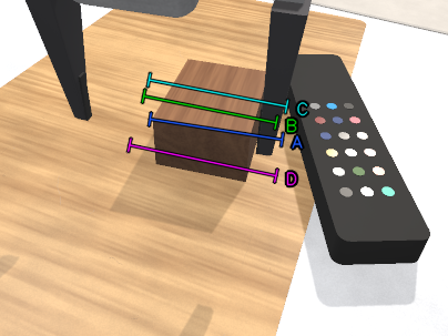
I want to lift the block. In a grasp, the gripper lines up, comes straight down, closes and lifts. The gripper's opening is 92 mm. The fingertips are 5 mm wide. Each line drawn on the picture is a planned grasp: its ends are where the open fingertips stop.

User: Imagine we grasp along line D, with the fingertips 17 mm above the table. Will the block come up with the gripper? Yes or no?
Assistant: No
